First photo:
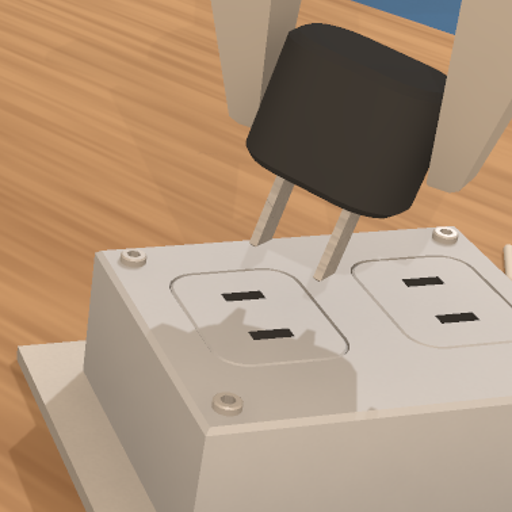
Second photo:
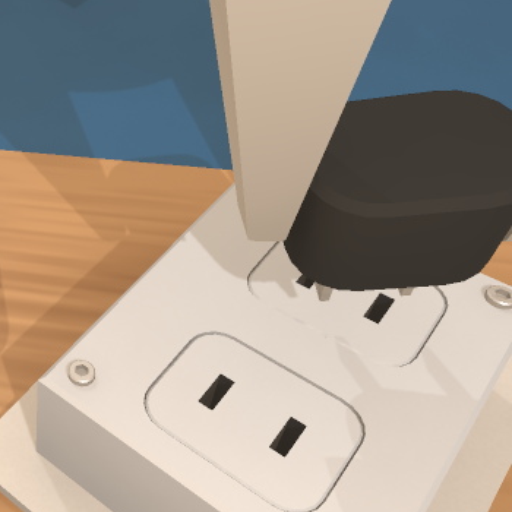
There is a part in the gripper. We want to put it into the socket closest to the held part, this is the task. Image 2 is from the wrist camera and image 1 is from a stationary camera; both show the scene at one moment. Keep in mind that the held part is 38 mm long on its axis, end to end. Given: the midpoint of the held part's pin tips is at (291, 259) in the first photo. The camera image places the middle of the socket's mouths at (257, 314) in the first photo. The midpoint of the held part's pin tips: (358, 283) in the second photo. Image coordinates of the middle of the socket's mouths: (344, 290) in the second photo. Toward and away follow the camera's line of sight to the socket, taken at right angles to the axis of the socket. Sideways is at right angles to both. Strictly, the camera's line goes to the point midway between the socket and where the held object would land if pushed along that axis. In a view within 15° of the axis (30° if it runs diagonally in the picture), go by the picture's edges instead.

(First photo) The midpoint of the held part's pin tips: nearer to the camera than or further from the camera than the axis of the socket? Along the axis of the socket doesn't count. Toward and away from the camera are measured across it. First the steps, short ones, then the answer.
The first photo: leading end at (291, 259), socket at (257, 314)
The second photo: leading end at (358, 283), socket at (344, 290)
Let g be the gap along the axis, d the offset away from the first photo's camera, and s the offset to the right in the first photo
s ≈ 4.1 mm
In the first photo it looks 10.3 mm out along the axis: 0.87 g + 0.5 d = 10.3
In the second photo it looks 2.1 mm out along the axis: 0.71 g - 0.41 d - 0.58 s = 2.1
Solving: g = 9.1 mm, d = 4.8 mm
Answer: Further

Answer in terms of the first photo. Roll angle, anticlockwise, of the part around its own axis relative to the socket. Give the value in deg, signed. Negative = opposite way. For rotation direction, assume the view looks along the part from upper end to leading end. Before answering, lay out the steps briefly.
Across its leading end, its midline runs from (256, 240) to (326, 279)
Matched to the socket, that would run from (275, 239) to (308, 280)
So it's rolled about 40° anticlockwise
Answer: 40

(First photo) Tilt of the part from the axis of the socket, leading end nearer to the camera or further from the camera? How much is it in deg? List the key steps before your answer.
If it were straight, the part would be seen about 62° from end-on
It's seen about 69° from end-on
Its upper end leans 69 - 62 = 7° further from the camera, so its leading end points nearer to the camera
Answer: 7° nearer

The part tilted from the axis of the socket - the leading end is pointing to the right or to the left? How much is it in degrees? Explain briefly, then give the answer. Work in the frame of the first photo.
Leading end at (291, 259)
30 mm back along its center line: (359, 100)
If it were straight, that would be at (320, 97)
The difference has a component of 38.9 px to the right
At about 6.28 px/mm, that's 38.9 / 6.28 = 6.2 mm
Its upper end leans asin(6.2 / 30) = 12° that way, so its leading end points to the left
Answer: 12° left
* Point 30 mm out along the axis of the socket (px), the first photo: (284, 156)
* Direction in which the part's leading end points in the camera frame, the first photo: [-0.29, 0.85, 0.45]
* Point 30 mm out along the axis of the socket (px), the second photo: (400, 171)
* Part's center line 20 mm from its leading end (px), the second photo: (385, 219)
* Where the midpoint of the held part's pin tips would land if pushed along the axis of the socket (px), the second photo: (343, 315)
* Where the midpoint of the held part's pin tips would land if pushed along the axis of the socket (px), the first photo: (282, 305)

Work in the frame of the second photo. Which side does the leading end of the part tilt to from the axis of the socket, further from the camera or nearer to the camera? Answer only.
Further

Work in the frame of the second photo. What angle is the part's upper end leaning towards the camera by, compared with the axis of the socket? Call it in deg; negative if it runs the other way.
13

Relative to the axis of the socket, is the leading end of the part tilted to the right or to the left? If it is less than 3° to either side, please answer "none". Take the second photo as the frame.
none

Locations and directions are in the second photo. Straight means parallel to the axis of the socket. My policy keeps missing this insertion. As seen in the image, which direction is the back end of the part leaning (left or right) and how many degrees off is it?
Left, 2 degrees
